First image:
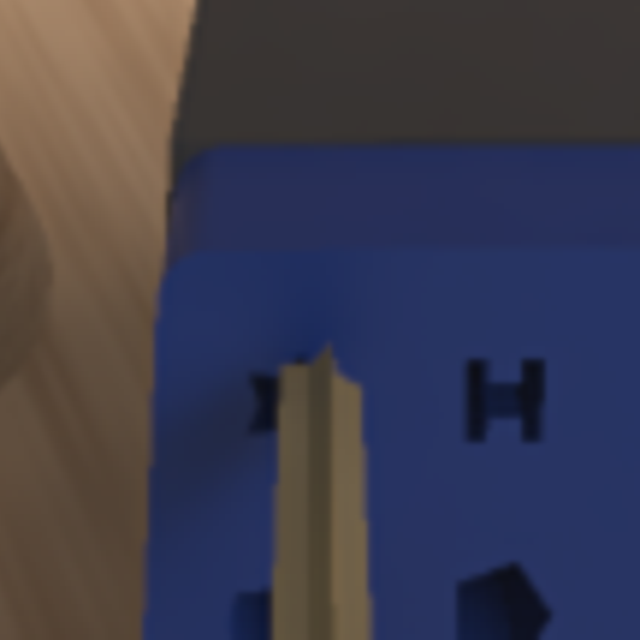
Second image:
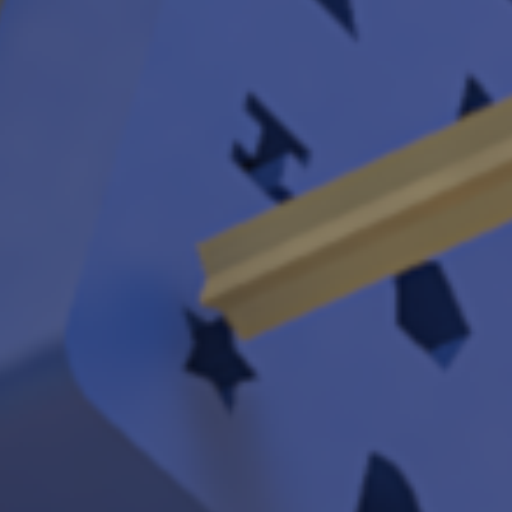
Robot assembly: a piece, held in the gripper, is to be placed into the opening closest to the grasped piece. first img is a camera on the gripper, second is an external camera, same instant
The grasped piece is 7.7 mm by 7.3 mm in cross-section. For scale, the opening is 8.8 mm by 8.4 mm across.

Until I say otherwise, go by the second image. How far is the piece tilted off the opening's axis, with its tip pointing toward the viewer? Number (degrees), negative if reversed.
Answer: 0

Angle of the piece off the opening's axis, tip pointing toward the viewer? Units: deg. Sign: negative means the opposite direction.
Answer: 0

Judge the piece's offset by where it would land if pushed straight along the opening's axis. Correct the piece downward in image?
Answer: Yes

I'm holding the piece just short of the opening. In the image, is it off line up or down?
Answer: up
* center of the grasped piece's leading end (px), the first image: (316, 388)
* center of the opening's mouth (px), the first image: (286, 403)
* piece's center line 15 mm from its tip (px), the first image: (316, 503)
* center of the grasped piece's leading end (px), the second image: (226, 289)
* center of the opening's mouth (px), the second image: (217, 355)
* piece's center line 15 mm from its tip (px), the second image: (385, 216)
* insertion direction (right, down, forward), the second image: [-0.79, 0.33, 0.52]
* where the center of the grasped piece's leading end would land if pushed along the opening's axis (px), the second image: (198, 302)
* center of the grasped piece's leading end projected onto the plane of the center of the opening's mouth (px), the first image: (316, 369)
